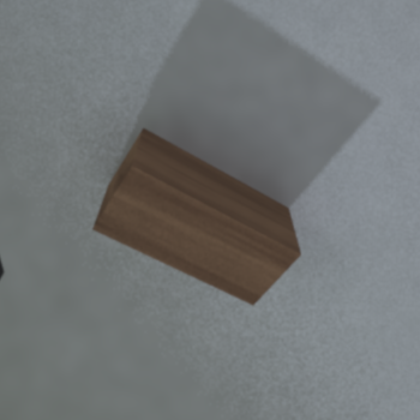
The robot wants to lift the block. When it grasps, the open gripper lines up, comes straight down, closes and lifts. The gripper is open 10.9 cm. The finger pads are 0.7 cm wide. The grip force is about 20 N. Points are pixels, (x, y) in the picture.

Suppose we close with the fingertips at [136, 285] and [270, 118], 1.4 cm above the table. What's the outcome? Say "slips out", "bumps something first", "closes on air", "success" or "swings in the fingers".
success
